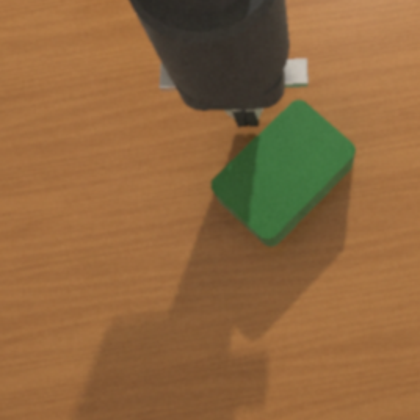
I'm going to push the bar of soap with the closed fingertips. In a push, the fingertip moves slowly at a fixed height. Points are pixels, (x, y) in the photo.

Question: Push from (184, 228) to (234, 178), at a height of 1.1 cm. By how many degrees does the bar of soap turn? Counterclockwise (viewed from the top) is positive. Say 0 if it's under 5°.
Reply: -13
